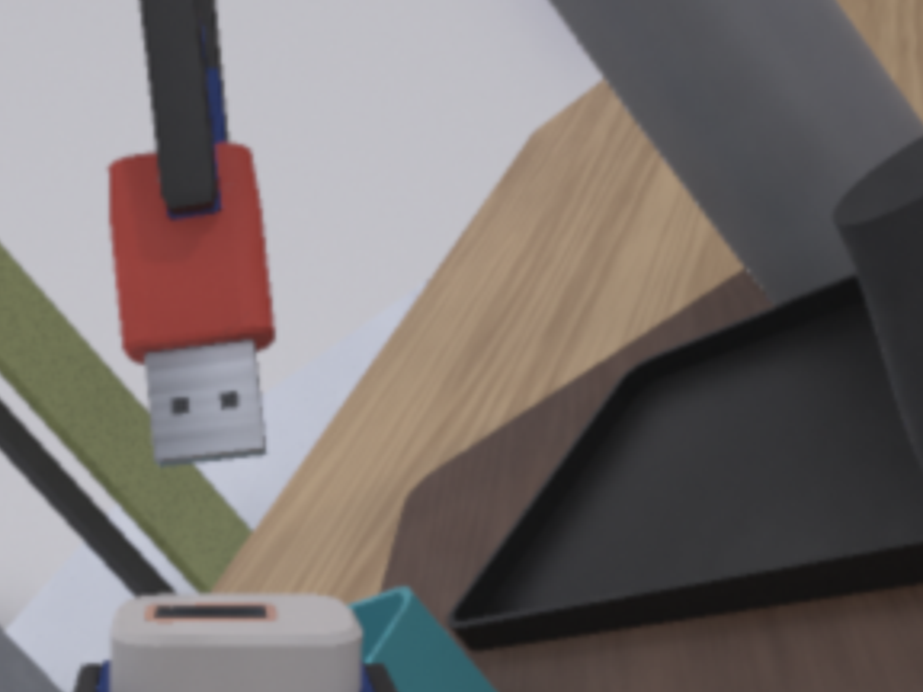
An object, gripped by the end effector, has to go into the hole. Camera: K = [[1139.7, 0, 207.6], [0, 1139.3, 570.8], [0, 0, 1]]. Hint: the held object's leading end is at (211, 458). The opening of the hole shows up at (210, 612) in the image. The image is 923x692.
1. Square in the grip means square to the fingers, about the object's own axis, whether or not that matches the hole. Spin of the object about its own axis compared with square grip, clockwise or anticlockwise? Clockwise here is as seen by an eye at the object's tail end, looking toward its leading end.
anticlockwise
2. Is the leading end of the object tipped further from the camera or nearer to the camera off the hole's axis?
nearer
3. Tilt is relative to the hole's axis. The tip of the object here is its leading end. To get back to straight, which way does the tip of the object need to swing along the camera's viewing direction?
Away from the camera
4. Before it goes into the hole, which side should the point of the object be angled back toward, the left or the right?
It should be angled back toward the left.
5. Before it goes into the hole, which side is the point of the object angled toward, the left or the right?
It's angled toward the right.
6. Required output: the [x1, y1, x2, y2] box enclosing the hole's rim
[154, 605, 268, 619]
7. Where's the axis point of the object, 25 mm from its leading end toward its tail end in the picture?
(187, 232)
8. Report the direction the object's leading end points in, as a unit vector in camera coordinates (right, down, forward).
[0.10, 0.99, -0.05]
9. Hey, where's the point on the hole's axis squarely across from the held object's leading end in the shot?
(210, 456)
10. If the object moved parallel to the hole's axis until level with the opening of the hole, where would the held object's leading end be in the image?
(211, 616)
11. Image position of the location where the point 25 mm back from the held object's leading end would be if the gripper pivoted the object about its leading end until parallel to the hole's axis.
(211, 217)
